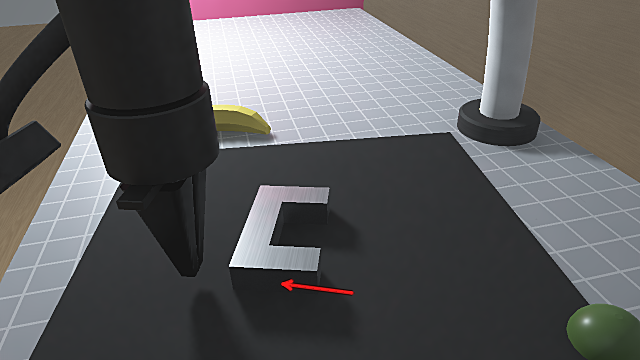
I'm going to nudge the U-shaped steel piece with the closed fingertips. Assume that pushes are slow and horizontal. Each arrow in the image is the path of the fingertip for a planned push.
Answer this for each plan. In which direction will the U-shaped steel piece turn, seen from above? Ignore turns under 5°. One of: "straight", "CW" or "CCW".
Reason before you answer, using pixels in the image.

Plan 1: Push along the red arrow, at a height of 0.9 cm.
Center of mass: [278, 233]
Path: [351, 292] to [283, 284]
Looking along the push, its line passes 5.0 cm left of the center of mass.
Pushing on the left turns it clockwise.
Answer: CW
